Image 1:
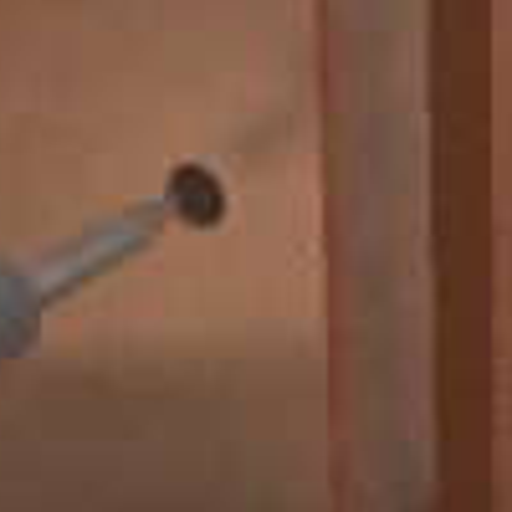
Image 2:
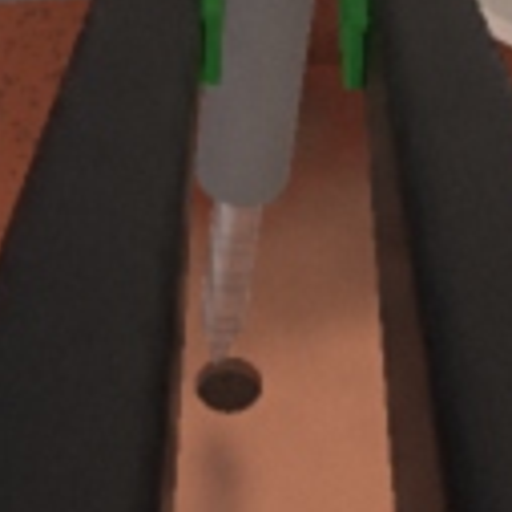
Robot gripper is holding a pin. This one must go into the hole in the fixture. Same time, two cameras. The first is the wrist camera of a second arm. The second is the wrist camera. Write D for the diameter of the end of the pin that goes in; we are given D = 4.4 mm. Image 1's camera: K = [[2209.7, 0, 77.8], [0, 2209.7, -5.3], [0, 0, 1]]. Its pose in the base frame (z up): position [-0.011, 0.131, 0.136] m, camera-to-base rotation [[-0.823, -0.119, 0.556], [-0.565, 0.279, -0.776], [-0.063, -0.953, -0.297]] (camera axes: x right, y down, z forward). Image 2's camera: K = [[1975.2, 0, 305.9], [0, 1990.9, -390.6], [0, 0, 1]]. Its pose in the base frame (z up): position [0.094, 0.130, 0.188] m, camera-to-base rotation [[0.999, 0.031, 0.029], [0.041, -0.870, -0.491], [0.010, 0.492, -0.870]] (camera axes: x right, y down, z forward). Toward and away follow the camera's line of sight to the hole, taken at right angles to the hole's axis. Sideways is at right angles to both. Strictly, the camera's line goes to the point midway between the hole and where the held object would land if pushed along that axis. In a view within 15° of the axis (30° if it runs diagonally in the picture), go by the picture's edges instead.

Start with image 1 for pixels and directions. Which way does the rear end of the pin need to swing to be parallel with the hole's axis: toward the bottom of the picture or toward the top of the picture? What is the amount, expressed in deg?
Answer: 2 degrees down
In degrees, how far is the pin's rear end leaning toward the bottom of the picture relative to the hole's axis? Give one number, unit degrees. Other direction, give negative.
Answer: -2
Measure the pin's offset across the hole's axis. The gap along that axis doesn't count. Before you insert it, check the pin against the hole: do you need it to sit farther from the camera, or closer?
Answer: Farther
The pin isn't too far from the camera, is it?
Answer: No, it isn't.
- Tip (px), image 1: [180, 201]
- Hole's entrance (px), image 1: [195, 196]
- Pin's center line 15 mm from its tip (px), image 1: [80, 259]
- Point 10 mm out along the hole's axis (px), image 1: [138, 234]
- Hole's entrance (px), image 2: [228, 384]
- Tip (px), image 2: [216, 364]
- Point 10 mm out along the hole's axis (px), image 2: [231, 313]
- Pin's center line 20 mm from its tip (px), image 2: [236, 215]
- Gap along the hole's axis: 5 mm
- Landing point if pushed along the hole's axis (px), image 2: [216, 396]
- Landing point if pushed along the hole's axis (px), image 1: [205, 184]
